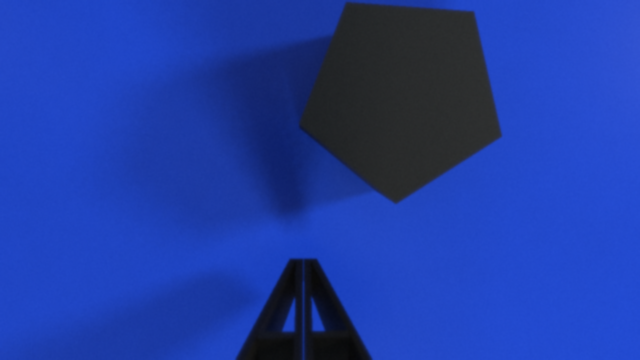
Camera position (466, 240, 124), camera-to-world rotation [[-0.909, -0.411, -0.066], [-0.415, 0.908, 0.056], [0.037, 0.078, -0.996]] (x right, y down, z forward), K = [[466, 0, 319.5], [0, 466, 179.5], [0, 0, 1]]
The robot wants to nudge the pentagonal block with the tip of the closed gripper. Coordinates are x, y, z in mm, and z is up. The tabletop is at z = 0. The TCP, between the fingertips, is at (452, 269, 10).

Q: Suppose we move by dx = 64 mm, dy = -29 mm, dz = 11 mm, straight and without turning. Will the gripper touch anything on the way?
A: No
